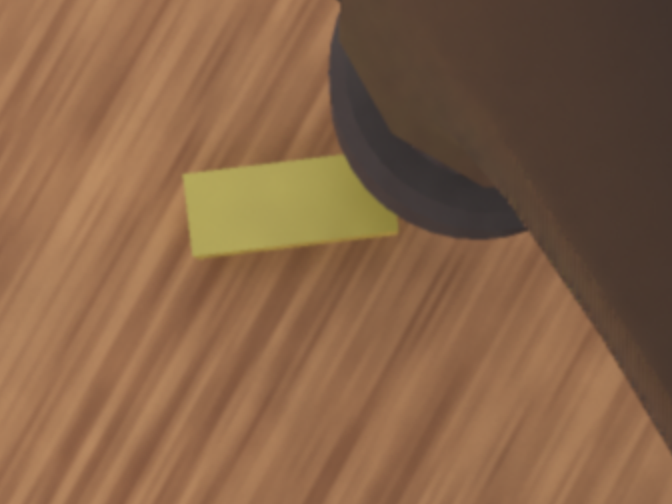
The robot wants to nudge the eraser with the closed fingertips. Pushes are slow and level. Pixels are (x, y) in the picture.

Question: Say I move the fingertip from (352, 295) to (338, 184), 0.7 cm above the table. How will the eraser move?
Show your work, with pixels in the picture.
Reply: In the picture, it goes mostly up.
The center of mass is at (291, 205).
The push's line passes right of the center of mass.
Pushing up, right of the center of mass, turns it counterclockwise.
Answer: It slides, and turns counterclockwise by about 40° (seen from above).
